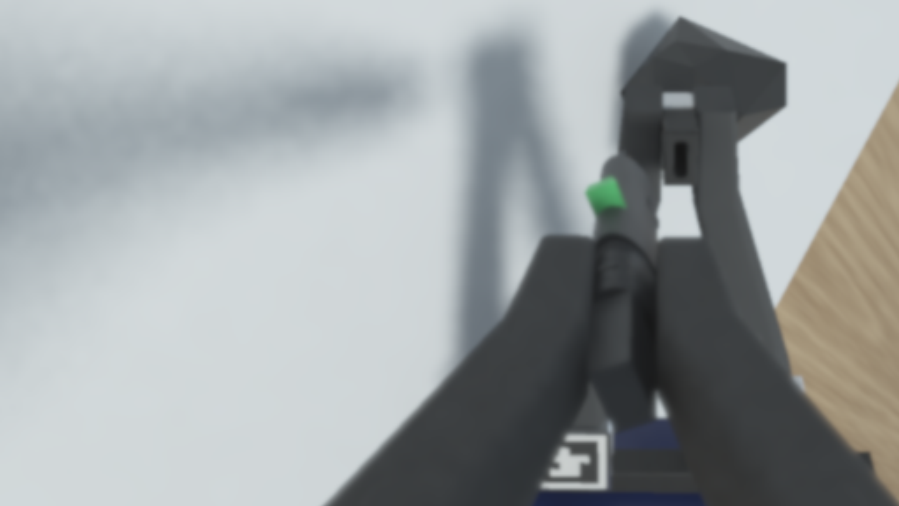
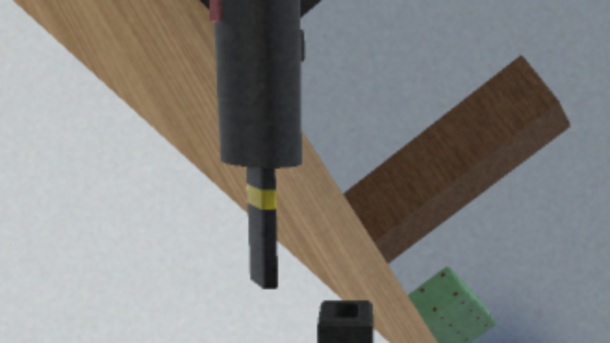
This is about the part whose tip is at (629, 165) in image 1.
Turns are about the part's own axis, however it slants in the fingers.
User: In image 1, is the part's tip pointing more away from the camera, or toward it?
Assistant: Away
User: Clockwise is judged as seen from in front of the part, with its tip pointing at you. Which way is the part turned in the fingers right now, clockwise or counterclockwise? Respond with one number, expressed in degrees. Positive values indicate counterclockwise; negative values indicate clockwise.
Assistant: -21.4
